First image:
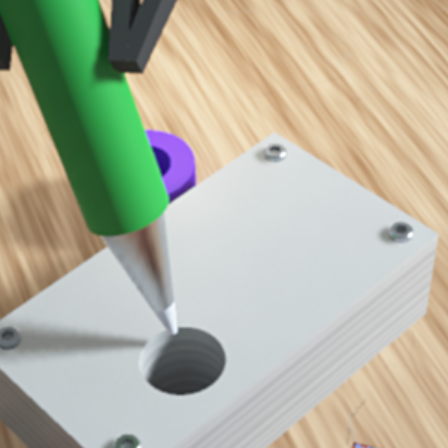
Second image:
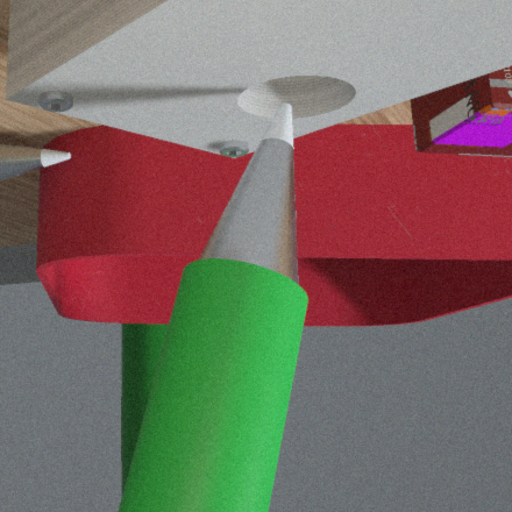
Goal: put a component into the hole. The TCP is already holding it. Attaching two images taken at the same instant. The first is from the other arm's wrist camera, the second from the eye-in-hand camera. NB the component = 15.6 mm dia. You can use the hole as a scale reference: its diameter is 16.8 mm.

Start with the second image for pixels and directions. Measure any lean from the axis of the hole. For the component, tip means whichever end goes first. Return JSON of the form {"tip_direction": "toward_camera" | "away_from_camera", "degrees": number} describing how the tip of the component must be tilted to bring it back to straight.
{"tip_direction": "toward_camera", "degrees": 15}

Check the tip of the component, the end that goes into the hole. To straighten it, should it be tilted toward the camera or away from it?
Toward the camera

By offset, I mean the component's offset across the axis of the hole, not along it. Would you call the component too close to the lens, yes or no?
Yes

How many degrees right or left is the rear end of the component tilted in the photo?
13° left.

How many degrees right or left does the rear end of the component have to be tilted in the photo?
13° right.

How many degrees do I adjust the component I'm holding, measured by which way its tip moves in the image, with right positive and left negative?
-13°

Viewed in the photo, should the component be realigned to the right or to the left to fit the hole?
Right
